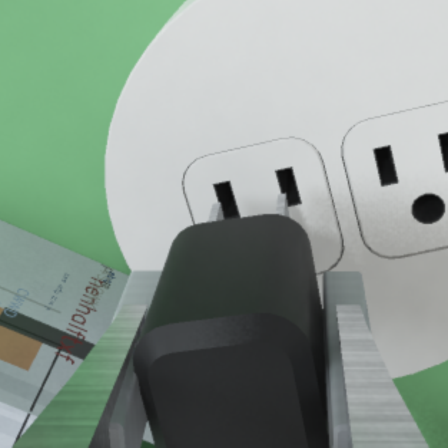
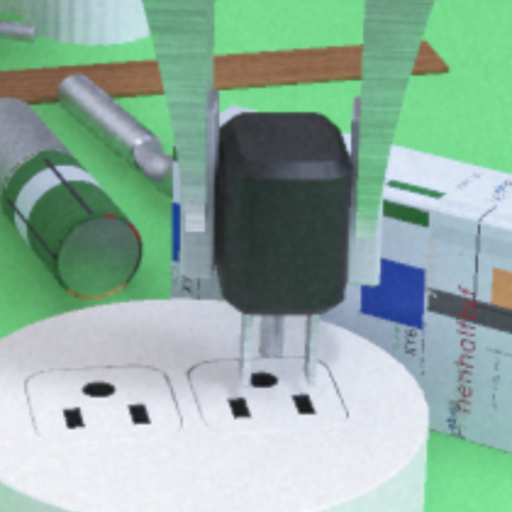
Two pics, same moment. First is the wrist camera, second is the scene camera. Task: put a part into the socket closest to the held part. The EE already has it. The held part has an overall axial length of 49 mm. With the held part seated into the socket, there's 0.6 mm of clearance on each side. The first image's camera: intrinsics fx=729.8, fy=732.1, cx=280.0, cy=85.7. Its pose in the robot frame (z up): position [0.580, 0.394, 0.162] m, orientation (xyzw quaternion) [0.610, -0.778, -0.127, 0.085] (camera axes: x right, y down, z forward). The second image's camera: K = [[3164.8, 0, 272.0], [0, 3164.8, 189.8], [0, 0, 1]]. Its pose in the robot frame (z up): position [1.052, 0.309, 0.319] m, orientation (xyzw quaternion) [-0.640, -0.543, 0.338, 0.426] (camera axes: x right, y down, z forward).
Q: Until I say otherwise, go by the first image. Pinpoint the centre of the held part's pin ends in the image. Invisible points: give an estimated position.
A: (256, 235)

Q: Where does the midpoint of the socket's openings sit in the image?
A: (263, 216)

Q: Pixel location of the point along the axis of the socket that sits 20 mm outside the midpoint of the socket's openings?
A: (258, 270)

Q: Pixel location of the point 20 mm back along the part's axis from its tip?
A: (248, 295)

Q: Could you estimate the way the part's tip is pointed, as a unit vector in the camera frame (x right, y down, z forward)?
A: [0.04, -0.31, 0.95]

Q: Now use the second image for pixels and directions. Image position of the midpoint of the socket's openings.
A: (266, 394)

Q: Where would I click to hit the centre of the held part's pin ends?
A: (274, 368)

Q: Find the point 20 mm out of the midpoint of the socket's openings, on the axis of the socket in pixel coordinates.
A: (269, 302)

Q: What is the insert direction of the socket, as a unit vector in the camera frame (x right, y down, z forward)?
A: [-0.03, 0.91, 0.41]

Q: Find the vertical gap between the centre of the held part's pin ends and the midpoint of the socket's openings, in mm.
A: 5

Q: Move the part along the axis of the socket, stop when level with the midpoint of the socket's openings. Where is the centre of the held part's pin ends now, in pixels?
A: (273, 390)

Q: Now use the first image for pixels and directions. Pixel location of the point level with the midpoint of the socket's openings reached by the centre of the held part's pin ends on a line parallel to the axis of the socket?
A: (258, 223)

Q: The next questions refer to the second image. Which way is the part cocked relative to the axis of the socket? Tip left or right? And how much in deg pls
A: 1° left

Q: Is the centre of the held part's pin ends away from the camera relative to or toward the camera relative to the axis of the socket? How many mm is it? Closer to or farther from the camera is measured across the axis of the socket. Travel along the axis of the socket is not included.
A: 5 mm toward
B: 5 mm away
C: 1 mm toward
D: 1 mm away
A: D

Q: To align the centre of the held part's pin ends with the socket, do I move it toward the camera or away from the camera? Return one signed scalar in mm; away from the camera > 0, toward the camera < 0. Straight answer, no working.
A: -1

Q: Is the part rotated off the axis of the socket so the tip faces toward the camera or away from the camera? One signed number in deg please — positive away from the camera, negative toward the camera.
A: 0

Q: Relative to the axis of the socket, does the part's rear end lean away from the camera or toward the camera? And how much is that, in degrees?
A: 0°

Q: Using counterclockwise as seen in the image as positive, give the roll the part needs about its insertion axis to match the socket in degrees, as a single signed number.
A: 4
